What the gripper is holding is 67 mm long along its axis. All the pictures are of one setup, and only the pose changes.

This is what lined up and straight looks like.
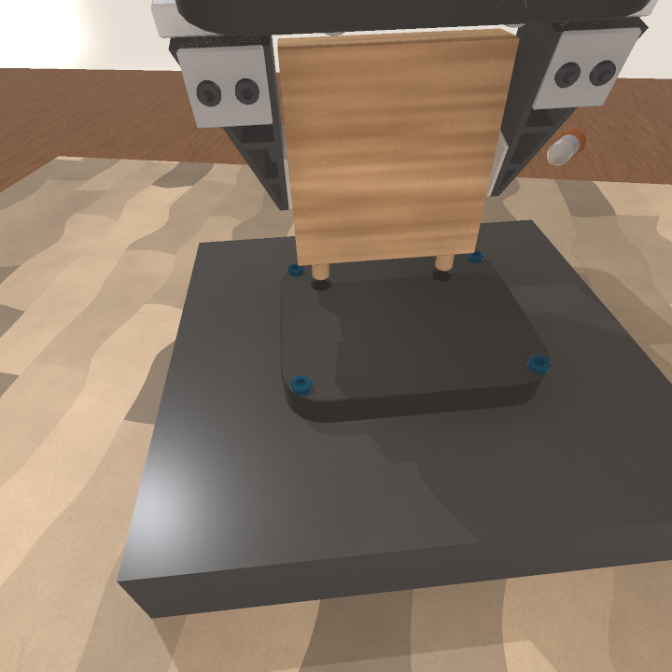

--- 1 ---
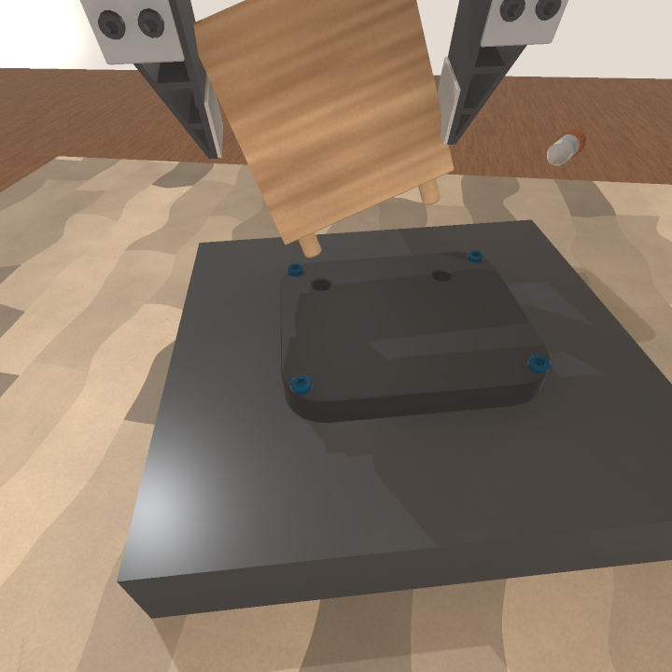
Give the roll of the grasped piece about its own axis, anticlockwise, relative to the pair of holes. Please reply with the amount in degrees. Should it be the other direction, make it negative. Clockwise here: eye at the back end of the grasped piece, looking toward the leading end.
9
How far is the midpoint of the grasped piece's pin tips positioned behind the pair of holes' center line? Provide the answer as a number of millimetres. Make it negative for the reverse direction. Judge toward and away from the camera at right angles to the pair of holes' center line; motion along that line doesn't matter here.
3.9
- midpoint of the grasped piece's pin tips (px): x=373, y=228

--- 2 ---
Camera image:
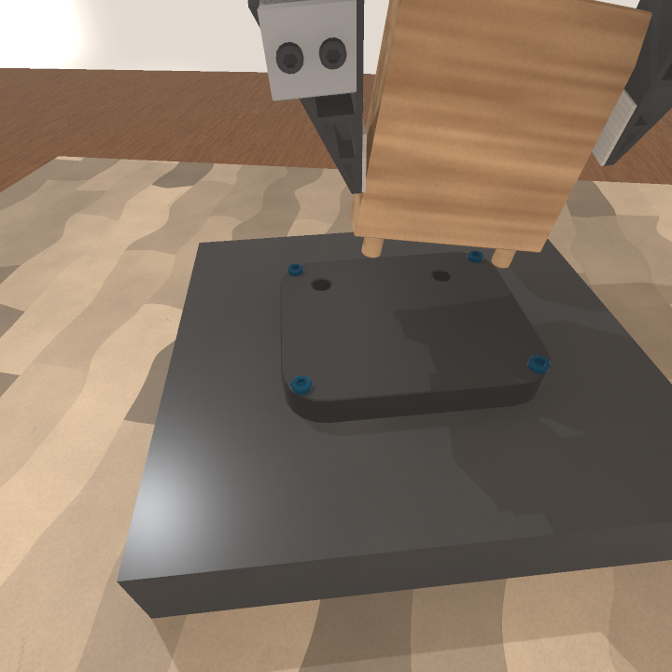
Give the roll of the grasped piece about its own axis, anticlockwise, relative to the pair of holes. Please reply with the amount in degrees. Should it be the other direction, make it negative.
0
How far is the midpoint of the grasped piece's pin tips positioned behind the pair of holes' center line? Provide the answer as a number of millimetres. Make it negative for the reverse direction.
-6.4
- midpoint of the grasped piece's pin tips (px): x=436, y=259

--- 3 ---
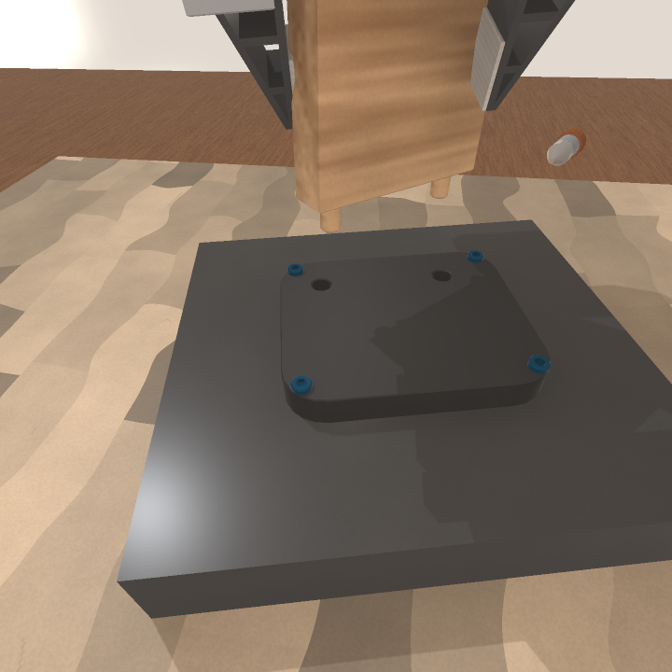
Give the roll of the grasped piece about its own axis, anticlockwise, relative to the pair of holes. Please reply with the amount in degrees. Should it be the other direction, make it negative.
29
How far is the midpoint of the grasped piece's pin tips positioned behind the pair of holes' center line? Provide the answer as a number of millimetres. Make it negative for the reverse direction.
-2.5
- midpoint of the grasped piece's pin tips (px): x=388, y=211

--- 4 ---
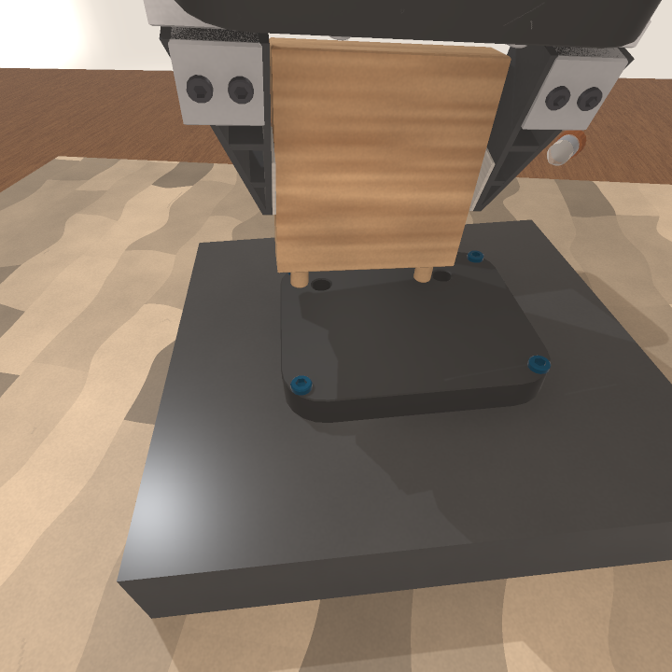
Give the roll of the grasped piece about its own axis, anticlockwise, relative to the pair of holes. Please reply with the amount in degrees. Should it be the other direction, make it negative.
4
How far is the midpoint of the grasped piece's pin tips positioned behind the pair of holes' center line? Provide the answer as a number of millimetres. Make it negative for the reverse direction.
-4.3
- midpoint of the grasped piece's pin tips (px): x=361, y=281

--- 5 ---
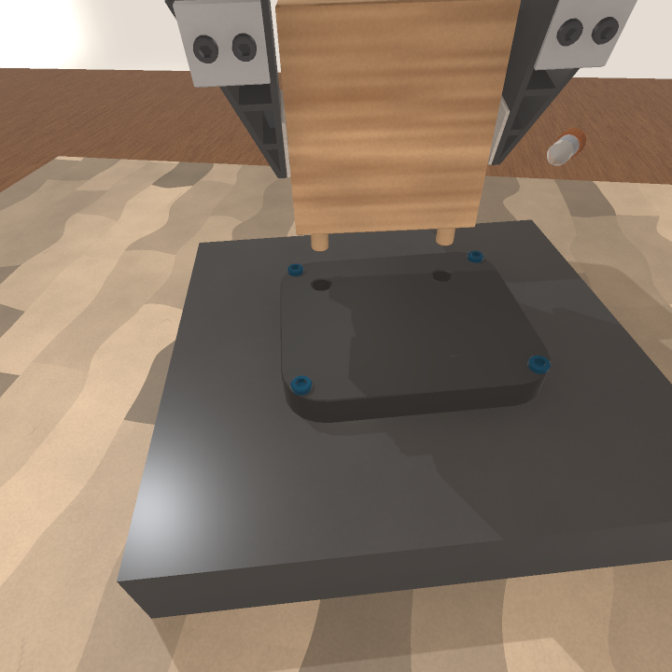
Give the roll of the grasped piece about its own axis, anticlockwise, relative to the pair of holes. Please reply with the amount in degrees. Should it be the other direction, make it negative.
-3
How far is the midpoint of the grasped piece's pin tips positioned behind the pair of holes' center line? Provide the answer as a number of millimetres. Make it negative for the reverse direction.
5.2
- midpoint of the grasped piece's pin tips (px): x=382, y=245

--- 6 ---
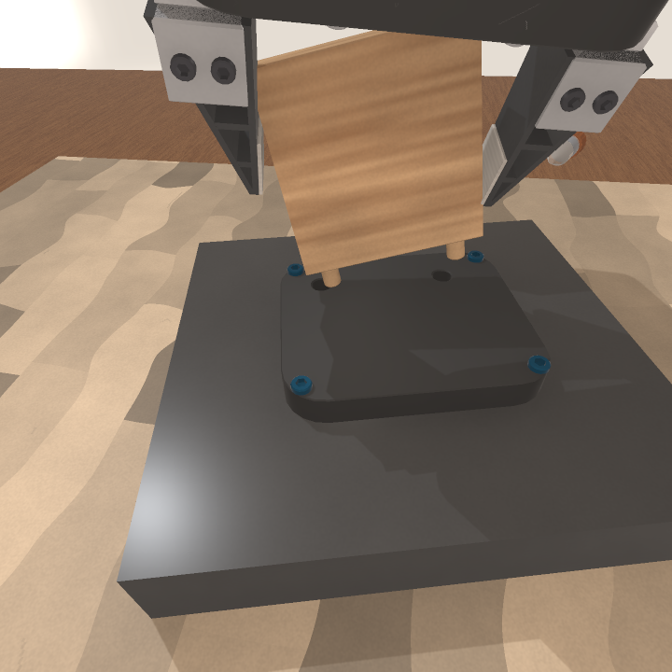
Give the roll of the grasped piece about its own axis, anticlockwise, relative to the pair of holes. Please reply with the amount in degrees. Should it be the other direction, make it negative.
-1
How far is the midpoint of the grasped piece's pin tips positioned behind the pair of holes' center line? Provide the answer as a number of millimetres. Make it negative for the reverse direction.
-0.3
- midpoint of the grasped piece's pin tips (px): x=393, y=270

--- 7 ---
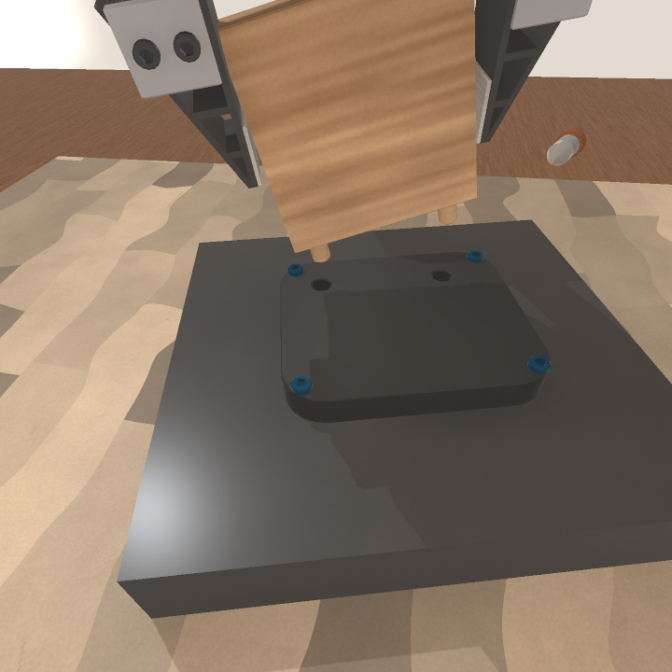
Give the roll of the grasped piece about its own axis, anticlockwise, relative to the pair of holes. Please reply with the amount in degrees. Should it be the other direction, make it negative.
4
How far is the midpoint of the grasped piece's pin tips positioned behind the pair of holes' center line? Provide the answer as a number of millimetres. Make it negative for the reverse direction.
0.3
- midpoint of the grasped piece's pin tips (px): x=384, y=239
